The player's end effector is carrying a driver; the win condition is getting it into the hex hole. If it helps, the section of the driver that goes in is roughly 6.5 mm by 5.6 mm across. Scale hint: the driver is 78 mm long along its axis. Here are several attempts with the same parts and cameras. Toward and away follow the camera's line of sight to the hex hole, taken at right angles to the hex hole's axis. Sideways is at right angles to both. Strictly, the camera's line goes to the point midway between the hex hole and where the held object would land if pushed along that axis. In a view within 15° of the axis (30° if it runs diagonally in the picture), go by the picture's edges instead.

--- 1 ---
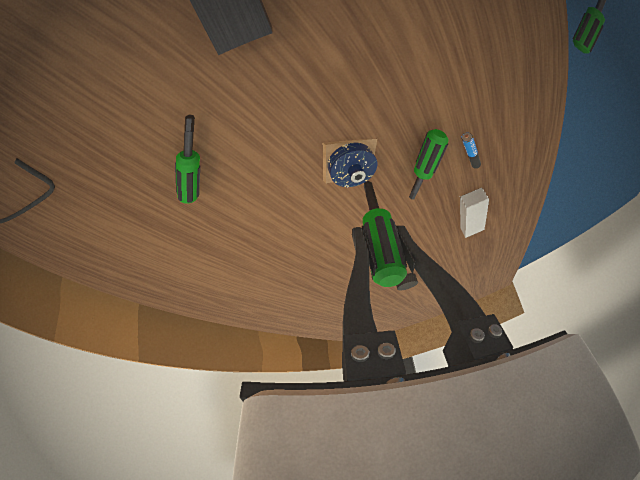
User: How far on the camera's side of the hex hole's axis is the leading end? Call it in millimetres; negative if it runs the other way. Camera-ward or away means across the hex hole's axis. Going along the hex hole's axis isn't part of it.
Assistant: 9.1
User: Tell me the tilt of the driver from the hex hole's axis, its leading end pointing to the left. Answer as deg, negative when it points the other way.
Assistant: -7

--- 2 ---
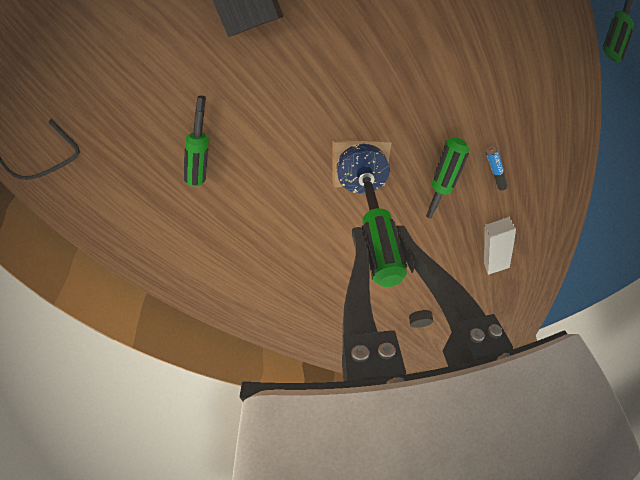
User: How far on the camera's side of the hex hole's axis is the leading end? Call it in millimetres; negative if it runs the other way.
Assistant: 0.0
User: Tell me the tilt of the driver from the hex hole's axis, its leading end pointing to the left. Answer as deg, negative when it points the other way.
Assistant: 0

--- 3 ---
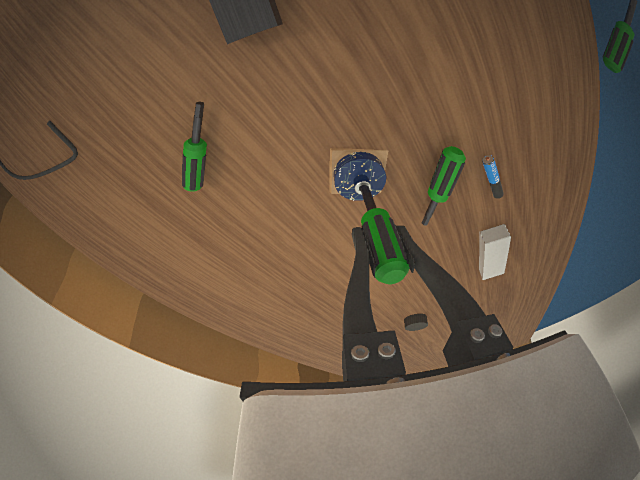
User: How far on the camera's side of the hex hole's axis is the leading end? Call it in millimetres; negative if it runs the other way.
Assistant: 1.7
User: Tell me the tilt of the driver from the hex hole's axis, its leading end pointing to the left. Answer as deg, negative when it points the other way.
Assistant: 3

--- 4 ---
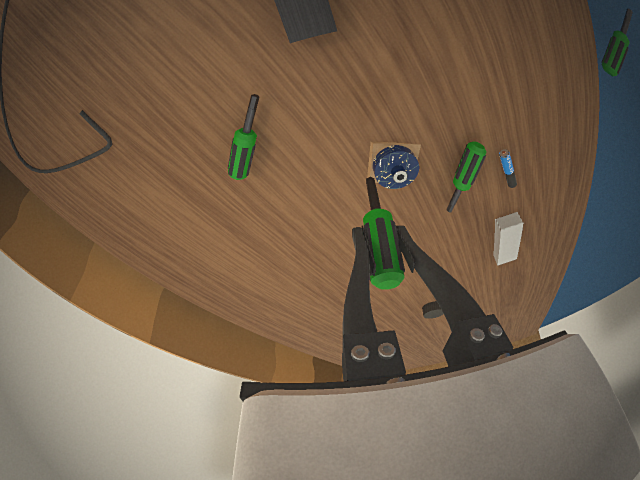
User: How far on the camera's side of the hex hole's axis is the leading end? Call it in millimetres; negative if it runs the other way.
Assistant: 26.7
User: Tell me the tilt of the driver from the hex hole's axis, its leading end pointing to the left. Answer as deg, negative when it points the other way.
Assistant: -4

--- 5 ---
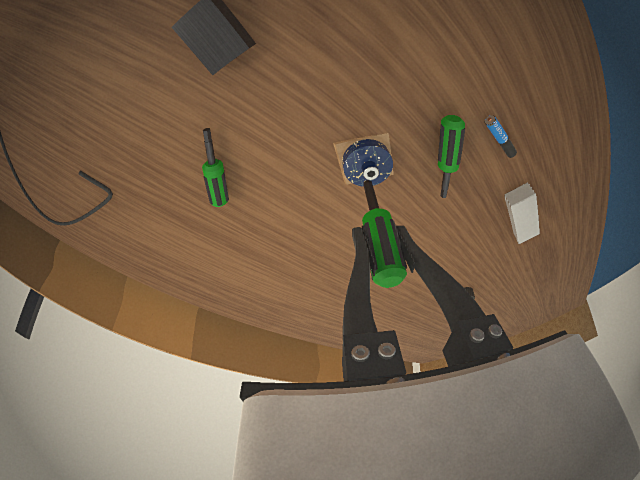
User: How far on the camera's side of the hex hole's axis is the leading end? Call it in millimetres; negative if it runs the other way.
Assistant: 4.4

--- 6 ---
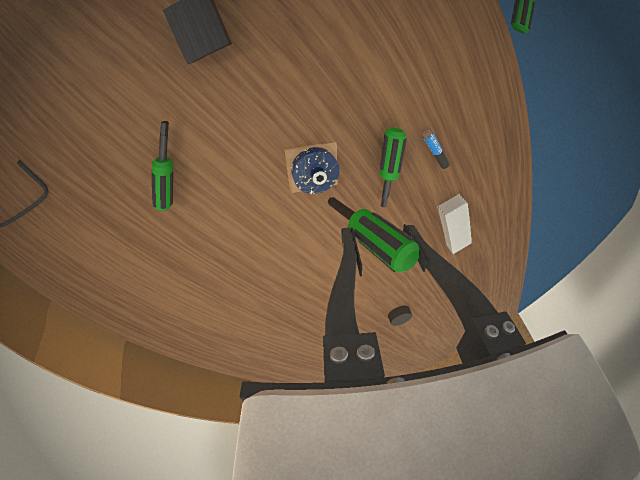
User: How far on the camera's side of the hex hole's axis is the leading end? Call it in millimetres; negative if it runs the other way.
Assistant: -1.6
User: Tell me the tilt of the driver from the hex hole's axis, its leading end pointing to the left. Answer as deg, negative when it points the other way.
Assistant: 16

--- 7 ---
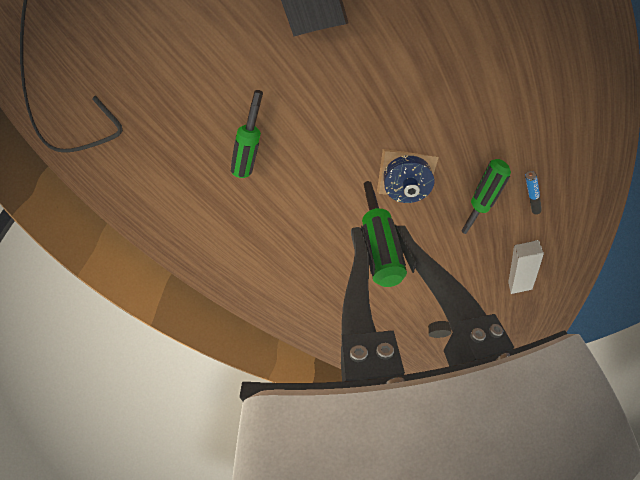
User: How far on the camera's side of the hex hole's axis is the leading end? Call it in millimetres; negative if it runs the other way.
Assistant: 14.4
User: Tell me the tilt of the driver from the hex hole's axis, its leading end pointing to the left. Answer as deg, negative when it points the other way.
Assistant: 8

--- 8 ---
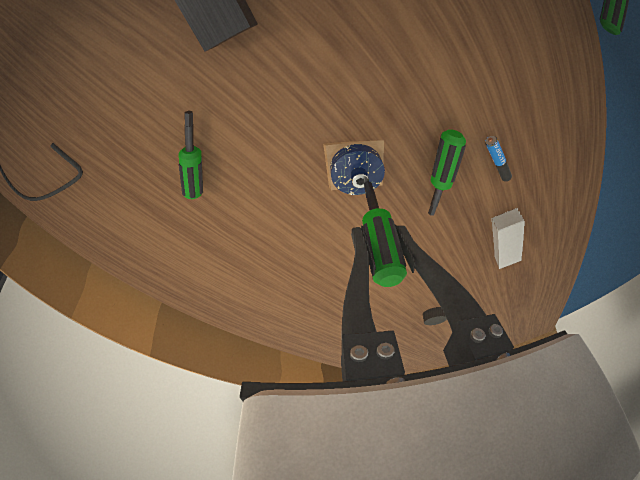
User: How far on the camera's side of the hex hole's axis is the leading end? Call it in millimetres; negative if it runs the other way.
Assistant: -3.4
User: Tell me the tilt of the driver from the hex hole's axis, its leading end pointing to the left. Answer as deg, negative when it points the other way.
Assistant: 0
